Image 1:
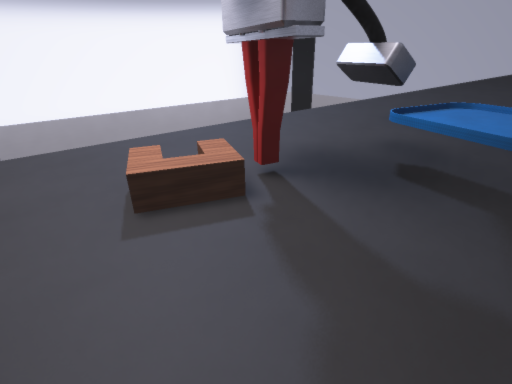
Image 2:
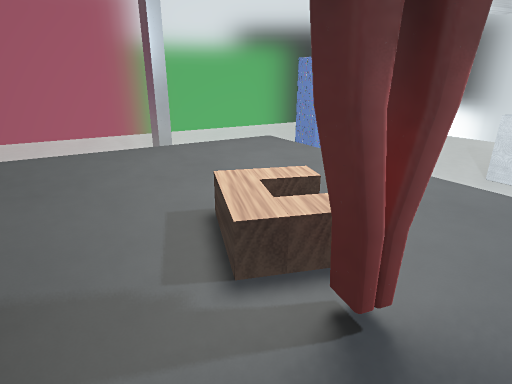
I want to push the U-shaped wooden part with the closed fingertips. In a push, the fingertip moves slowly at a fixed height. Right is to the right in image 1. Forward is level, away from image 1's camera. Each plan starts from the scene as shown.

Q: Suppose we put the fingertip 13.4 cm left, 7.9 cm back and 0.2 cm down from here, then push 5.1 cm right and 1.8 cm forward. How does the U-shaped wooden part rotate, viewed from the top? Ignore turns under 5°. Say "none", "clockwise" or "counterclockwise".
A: counterclockwise

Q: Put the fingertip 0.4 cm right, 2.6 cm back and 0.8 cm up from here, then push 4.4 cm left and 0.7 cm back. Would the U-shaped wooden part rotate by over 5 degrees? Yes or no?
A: No

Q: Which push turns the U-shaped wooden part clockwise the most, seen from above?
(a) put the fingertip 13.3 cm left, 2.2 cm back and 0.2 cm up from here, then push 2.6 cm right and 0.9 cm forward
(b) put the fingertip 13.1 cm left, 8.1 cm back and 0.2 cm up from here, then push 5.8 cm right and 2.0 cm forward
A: (a)
